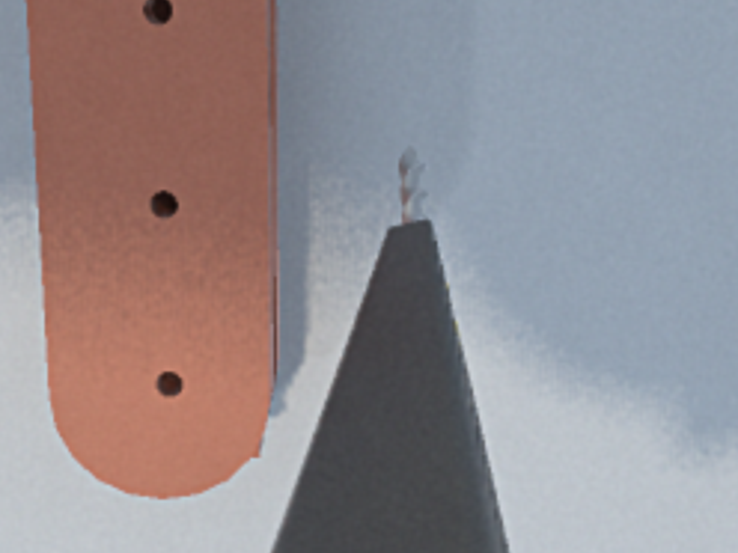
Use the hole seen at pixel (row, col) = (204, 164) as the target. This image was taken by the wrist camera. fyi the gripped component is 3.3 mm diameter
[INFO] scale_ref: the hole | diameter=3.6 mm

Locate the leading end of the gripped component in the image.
(412, 158)
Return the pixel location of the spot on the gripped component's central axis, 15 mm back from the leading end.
(415, 204)
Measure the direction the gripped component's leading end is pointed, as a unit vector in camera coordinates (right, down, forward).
[0.00, -0.46, 0.89]
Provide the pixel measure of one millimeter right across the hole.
7.9
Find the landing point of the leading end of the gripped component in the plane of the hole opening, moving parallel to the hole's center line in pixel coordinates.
(410, 154)
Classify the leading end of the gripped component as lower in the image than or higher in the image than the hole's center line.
higher
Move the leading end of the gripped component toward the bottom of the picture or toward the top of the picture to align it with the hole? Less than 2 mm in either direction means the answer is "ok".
down
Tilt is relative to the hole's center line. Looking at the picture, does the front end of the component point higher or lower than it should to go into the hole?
higher
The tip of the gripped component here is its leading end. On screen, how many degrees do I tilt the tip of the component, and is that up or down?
11.8°, down
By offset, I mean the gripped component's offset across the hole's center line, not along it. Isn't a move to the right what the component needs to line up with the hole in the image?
No
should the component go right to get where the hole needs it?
no
